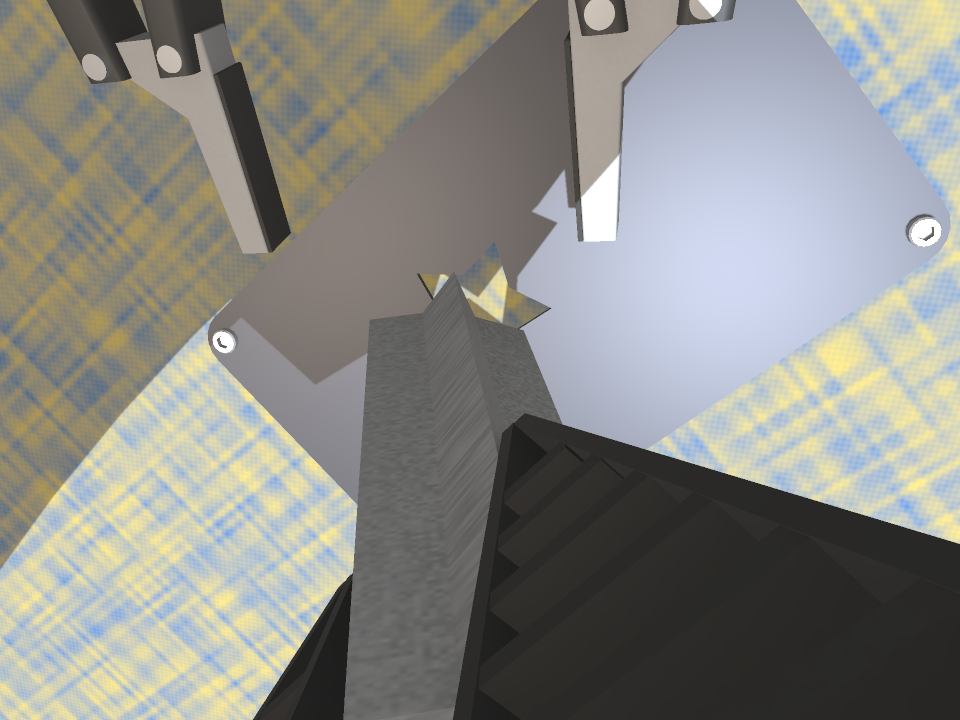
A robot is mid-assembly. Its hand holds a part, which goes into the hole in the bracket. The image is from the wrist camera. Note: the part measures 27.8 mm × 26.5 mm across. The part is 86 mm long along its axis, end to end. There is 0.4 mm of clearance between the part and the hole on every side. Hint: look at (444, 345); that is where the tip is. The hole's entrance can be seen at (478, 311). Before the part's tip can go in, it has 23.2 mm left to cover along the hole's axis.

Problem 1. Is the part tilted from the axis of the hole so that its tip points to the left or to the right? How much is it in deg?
left, 16°
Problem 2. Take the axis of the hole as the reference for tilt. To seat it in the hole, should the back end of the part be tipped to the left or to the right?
left
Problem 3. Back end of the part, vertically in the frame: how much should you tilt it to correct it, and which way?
5°, up
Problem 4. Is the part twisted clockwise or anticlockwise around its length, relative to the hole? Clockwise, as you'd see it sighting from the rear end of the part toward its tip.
anticlockwise
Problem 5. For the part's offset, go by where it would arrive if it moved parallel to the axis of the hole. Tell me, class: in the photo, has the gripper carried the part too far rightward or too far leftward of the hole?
It has carried it too far leftward.
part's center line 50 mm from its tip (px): (471, 508)
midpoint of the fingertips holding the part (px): (461, 532)
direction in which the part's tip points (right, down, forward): [-0.11, -0.42, 0.90]
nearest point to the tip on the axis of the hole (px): (457, 347)
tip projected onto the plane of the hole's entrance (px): (468, 309)
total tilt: 17°
